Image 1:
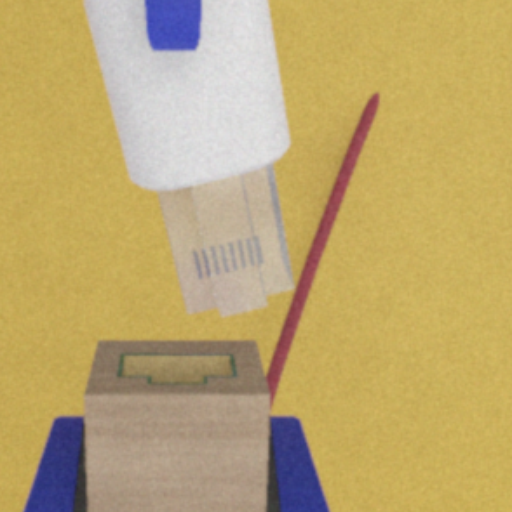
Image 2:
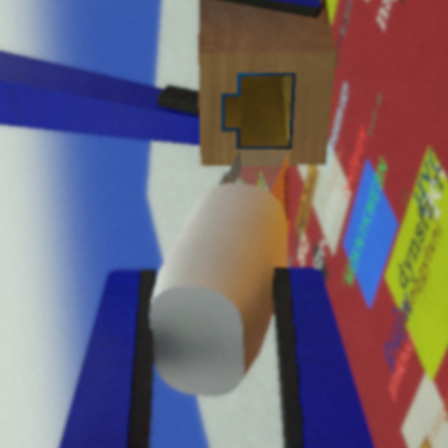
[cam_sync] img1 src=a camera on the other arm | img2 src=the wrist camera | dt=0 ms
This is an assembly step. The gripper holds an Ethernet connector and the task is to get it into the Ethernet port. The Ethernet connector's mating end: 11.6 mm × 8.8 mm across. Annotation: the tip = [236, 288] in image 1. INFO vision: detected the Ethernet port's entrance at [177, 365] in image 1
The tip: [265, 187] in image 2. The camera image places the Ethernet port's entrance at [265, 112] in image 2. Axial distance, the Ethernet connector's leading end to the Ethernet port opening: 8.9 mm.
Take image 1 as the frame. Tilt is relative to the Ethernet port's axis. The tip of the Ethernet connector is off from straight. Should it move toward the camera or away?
toward
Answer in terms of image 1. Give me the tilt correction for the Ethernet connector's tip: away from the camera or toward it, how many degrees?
Toward the camera, 15°
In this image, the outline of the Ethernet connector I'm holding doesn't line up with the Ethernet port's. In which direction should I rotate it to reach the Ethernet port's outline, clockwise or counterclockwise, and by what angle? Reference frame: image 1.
Clockwise, 4°.
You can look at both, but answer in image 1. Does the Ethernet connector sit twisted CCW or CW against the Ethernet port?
It sits twisted 4° CCW.
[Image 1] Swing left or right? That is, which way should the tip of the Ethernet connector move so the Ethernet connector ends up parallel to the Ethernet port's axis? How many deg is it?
12° left
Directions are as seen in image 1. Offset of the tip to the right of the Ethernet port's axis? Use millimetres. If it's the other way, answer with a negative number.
6
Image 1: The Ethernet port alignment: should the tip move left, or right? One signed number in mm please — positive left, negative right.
6
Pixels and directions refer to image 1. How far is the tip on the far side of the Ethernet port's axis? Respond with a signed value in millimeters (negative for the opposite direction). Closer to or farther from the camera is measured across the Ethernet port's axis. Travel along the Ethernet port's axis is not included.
0
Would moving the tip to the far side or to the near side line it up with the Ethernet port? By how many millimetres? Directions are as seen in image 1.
0 mm
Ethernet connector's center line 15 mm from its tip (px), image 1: [209, 160]
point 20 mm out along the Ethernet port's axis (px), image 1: [177, 185]
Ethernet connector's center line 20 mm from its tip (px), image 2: [234, 259]
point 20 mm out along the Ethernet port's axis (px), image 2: [272, 204]
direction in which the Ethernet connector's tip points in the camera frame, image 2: [0.20, -0.48, 0.85]
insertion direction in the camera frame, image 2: [-0.04, -0.68, 0.73]
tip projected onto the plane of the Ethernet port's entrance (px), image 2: [263, 148]
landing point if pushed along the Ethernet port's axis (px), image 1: [234, 365]
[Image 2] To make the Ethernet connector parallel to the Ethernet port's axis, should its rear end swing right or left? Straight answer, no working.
right
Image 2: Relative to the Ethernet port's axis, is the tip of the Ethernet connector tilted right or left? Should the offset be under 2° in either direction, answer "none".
right
